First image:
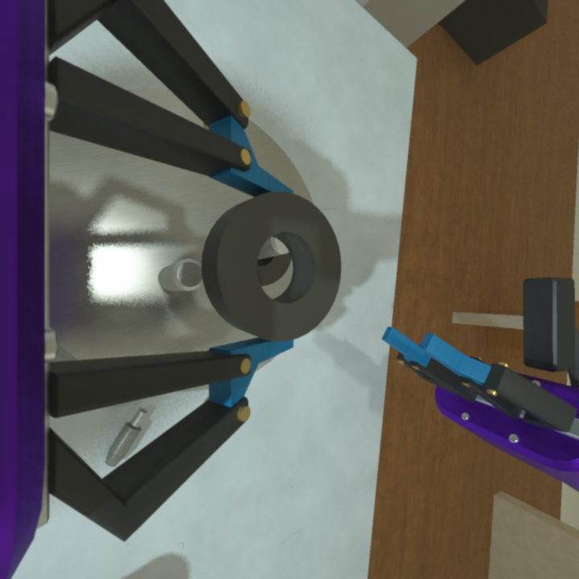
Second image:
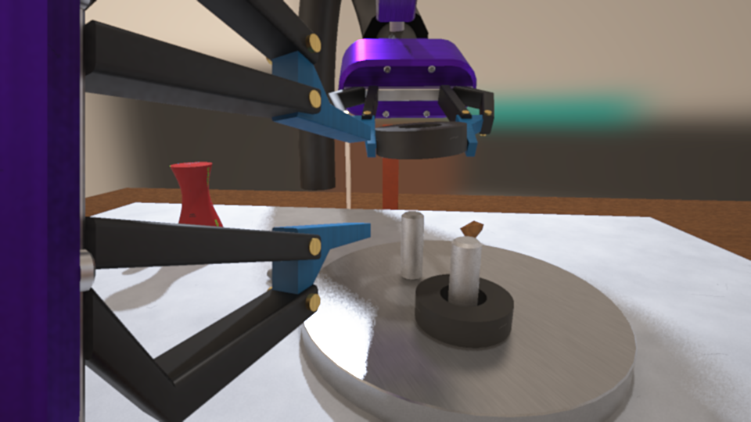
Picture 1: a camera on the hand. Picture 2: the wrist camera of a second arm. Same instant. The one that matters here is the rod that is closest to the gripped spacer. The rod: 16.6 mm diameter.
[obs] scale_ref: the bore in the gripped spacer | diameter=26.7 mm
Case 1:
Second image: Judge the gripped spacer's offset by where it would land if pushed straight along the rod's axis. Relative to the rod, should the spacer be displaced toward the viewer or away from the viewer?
Away from the viewer
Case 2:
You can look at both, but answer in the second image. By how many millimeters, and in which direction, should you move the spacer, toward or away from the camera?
20.0 mm away from the camera
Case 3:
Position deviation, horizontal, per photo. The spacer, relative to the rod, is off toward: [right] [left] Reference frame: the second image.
Right
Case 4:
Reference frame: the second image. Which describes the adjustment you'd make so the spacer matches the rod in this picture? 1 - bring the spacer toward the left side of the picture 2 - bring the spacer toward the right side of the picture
1
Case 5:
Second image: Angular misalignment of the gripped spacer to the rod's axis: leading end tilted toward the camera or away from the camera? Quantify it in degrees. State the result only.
4 deg away
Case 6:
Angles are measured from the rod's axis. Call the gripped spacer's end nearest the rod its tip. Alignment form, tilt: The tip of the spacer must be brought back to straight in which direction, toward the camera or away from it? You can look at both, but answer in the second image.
The tip must be brought back 4° toward the camera.
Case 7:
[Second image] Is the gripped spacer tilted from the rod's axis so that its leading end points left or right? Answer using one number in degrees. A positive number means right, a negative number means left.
3
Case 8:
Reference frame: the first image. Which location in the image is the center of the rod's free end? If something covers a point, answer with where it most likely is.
(189, 274)
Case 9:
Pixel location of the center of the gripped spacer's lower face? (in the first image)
(267, 268)
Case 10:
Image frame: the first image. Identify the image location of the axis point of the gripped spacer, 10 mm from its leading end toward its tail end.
(280, 268)
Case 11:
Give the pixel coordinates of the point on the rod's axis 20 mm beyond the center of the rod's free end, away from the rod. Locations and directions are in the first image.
(200, 272)
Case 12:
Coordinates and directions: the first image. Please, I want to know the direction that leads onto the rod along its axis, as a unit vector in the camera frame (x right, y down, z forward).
[-0.54, 0.00, 0.84]
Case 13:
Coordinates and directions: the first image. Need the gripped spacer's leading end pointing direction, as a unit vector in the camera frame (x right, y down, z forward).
[-0.58, -0.06, 0.81]
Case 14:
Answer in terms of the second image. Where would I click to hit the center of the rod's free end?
(412, 213)
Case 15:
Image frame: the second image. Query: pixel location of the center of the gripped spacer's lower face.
(420, 151)
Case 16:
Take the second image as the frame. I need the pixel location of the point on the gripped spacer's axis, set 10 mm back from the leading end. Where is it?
(420, 135)
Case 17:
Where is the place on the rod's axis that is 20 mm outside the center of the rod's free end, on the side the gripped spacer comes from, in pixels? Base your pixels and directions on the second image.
(413, 185)
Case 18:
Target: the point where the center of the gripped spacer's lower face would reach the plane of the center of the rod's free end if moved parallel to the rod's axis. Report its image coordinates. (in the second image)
(418, 221)
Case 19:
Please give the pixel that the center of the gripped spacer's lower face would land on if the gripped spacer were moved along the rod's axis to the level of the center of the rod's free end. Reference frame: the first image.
(228, 273)
